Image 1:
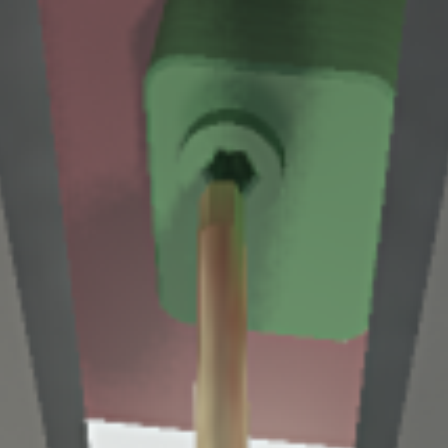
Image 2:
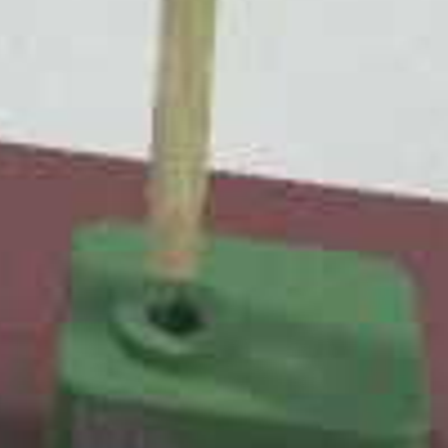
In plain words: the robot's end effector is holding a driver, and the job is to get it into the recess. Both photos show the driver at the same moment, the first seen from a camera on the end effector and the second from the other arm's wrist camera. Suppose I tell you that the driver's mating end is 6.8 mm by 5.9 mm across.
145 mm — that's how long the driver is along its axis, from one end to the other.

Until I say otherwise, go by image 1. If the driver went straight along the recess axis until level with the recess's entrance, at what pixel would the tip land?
[228, 166]
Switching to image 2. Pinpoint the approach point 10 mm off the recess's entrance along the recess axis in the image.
[185, 250]
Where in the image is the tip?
[172, 270]
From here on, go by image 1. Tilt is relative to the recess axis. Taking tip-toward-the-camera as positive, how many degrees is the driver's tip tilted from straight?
-6 degrees
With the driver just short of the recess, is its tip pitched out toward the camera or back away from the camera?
Back away from the camera
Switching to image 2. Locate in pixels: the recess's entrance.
[174, 314]
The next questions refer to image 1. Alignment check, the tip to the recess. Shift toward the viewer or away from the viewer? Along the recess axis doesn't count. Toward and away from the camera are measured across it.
Away
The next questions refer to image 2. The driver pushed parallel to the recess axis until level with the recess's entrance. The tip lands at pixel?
[164, 314]
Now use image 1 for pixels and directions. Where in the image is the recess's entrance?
[230, 174]
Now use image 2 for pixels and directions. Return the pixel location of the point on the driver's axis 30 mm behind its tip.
[185, 45]
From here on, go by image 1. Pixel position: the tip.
[221, 200]
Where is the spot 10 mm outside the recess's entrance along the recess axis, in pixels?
[220, 223]
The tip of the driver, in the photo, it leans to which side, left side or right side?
left
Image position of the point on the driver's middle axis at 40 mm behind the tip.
[221, 397]
